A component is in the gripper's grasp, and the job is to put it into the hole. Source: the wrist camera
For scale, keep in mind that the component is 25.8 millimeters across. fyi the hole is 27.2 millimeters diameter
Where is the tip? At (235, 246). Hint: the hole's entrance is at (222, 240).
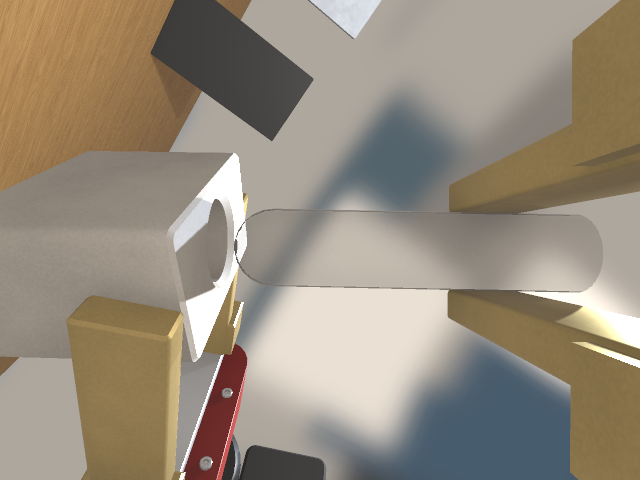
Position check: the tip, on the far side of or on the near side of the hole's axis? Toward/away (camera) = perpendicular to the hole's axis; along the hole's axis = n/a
Far side
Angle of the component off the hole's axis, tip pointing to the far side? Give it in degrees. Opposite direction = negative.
-1.3
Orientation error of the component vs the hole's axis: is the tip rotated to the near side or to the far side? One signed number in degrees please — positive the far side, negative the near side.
-1.3
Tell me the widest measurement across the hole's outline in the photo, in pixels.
83
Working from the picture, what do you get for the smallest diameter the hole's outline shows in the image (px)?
24
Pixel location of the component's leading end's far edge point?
(237, 246)
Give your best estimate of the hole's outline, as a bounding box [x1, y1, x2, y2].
[208, 198, 233, 282]
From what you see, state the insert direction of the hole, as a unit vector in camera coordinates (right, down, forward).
[-1.00, -0.02, 0.03]
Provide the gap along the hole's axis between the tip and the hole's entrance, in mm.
3.8
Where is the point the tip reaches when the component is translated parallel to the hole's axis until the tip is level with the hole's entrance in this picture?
(224, 246)
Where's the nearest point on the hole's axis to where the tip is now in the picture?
(233, 240)
